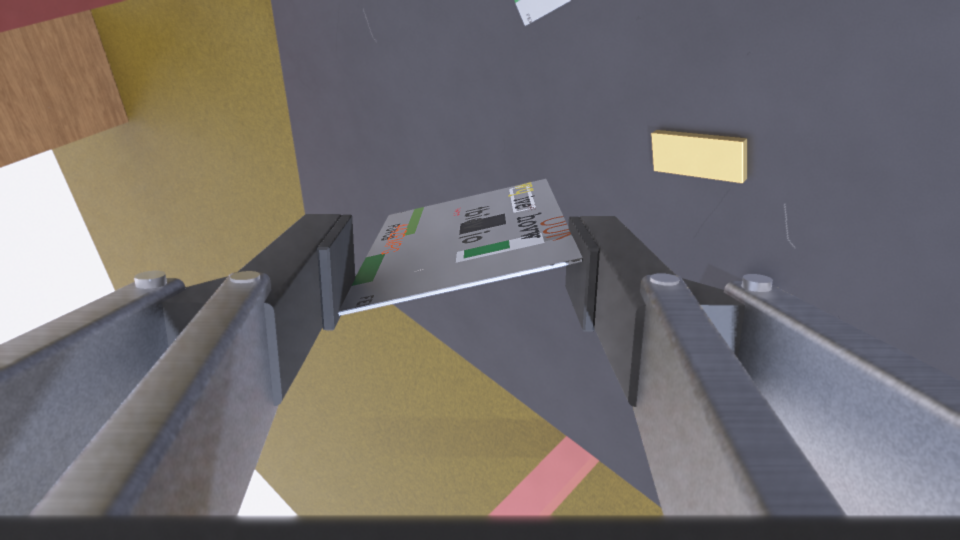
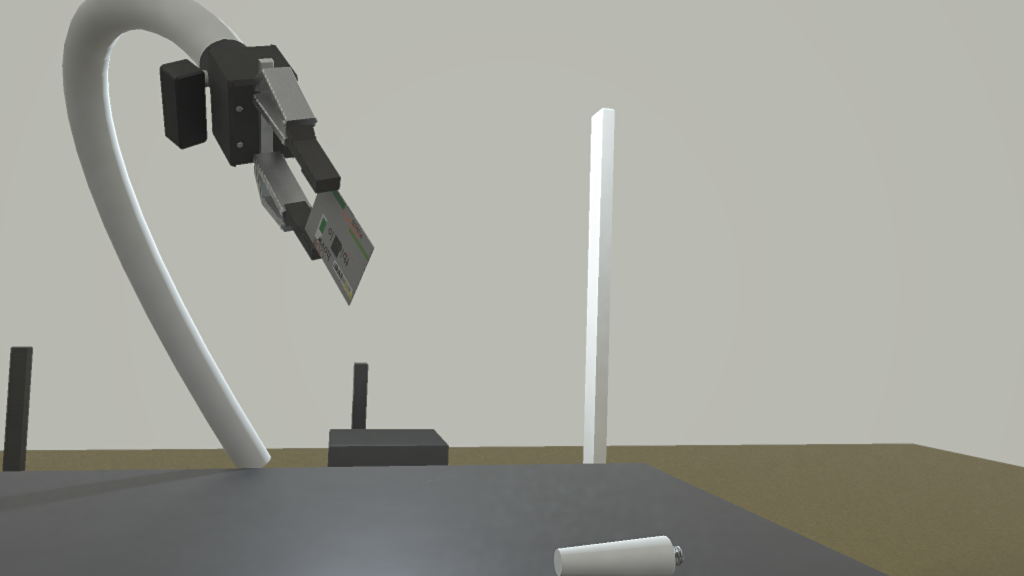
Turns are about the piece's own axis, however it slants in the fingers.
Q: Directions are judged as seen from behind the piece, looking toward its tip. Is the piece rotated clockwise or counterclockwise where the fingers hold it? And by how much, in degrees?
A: 14° counterclockwise

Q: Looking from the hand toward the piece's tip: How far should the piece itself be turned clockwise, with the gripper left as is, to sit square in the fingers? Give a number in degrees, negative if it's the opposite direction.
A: +14

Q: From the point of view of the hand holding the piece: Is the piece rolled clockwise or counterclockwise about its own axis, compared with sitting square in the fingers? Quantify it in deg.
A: 14° counterclockwise
